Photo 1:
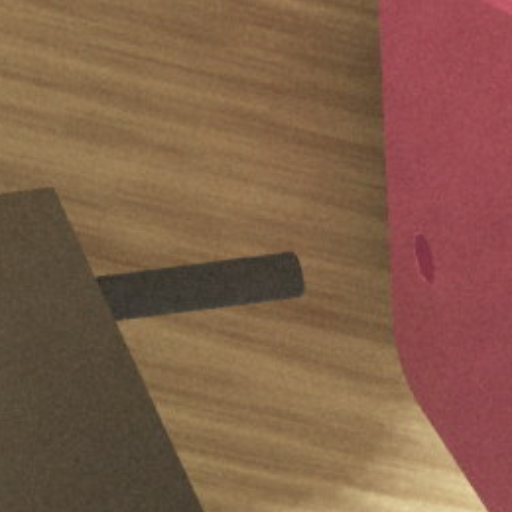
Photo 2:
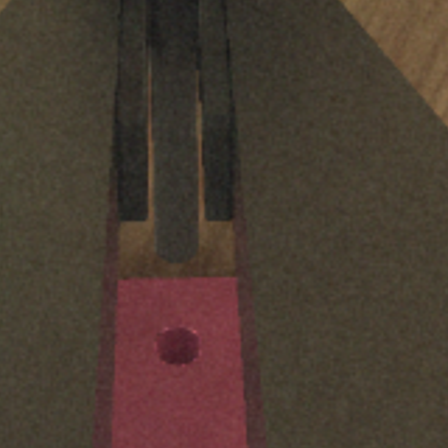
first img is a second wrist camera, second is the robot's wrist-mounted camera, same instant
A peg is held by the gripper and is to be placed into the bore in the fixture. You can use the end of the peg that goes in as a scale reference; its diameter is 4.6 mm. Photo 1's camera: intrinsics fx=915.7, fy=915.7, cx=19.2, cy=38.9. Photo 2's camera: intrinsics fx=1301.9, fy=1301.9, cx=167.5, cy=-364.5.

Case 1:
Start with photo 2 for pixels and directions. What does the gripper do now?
It's lined up and straight, so push it straight in.
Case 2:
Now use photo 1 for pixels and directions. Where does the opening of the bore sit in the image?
[423, 258]
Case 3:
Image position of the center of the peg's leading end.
[298, 274]
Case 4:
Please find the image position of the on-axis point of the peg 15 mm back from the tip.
[149, 293]
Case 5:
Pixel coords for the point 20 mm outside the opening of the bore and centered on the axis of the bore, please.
[223, 283]
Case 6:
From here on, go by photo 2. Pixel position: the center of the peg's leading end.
[176, 247]
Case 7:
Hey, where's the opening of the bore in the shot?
[178, 344]
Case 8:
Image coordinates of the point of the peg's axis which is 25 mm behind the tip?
[173, 36]
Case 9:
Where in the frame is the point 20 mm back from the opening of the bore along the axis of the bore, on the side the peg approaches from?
[175, 186]
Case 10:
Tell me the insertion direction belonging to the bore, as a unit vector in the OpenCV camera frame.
[0.01, 0.95, 0.30]
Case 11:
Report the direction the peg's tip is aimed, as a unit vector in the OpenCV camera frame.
[0.01, 0.95, 0.30]
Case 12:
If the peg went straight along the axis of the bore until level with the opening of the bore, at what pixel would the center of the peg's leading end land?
[177, 344]
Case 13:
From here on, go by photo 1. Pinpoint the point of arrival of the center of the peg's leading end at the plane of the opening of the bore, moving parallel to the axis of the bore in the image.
[423, 258]
